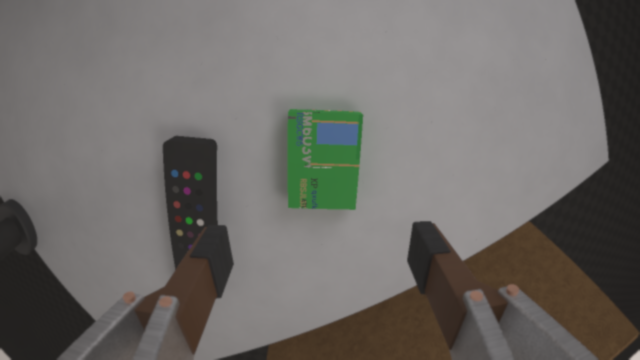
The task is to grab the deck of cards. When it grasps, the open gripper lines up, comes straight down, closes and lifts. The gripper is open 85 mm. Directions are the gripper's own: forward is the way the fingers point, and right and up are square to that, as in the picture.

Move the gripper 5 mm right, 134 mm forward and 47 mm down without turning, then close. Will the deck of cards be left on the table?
No.

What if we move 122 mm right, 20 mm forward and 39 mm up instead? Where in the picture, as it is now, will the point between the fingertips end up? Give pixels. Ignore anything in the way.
[532, 152]

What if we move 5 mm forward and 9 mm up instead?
[319, 223]

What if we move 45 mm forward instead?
[319, 203]

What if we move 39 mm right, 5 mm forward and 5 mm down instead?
[397, 244]
